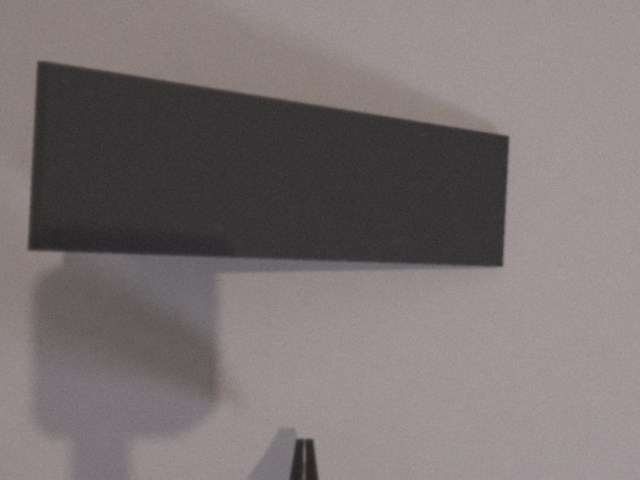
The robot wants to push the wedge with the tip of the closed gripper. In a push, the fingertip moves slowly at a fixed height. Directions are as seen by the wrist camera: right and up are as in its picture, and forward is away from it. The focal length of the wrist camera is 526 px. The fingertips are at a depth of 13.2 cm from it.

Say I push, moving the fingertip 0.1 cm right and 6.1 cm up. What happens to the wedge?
It slides, and turns counterclockwise by about 20° (seen from above).
